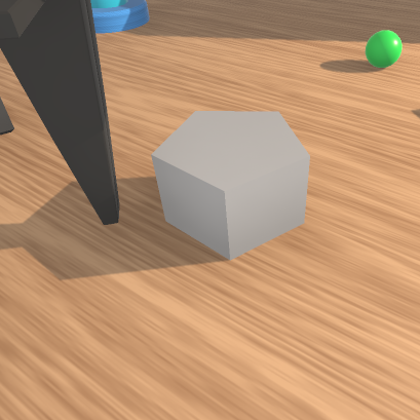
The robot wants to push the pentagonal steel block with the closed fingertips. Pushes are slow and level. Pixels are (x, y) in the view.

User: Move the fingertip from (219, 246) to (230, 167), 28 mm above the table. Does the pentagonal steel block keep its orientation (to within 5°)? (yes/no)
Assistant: yes
